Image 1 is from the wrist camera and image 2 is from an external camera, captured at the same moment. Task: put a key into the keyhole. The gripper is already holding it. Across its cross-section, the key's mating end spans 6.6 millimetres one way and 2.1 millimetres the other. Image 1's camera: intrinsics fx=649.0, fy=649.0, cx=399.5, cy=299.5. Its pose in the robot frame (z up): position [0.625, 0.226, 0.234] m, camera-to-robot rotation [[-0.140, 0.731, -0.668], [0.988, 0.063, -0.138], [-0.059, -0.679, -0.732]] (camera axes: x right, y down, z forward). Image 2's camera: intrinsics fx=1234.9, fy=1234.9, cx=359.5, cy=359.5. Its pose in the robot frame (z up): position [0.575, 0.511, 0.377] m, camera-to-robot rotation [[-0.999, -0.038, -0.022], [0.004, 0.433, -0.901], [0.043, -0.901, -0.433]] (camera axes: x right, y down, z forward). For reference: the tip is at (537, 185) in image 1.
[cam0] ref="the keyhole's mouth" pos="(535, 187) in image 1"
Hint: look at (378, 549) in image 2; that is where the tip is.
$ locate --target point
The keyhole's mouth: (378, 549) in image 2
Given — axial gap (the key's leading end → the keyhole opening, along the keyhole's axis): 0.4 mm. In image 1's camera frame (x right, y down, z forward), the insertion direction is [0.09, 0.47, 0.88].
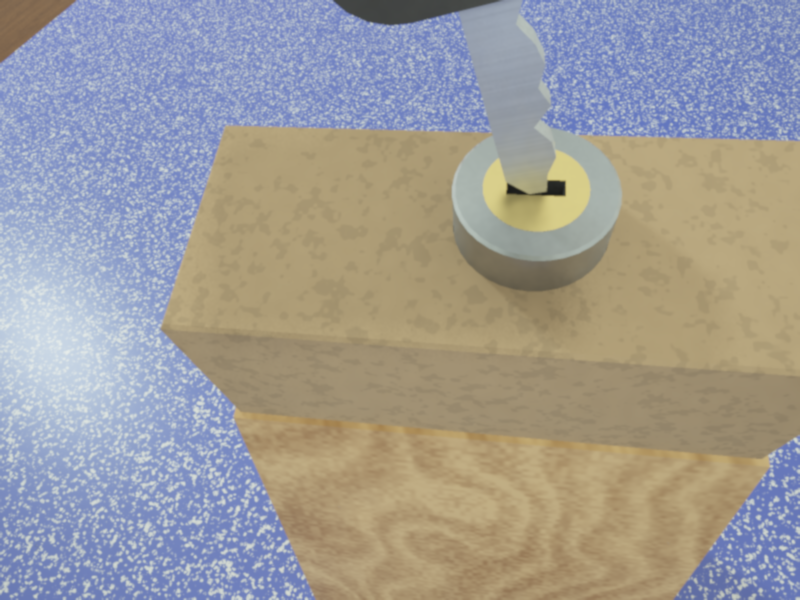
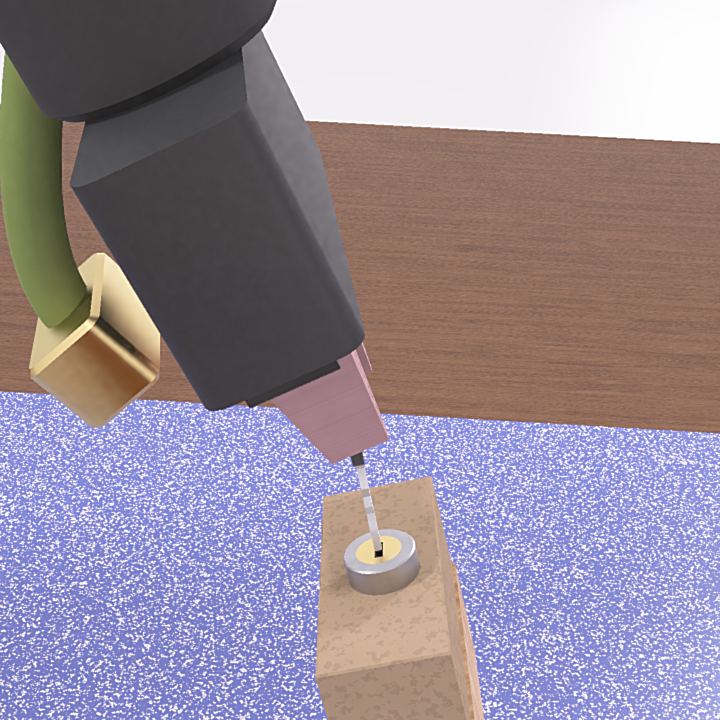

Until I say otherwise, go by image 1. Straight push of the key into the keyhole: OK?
Not yet. Swing the key's rear end 13° right, pivoting on its tip. Turn it 5° clockwise, as seen from its rear end. Then slide it straight in.
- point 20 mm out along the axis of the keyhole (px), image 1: (555, 53)
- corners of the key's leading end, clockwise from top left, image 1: (528, 180), (545, 177), (546, 191), (529, 194)
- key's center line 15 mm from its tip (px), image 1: (517, 92)
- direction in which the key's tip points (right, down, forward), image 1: [0.31, 0.48, 0.82]
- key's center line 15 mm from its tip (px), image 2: (367, 497)
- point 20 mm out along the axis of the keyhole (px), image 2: (362, 488)
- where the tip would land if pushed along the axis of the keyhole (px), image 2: (378, 550)
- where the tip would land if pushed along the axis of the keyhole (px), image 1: (537, 187)
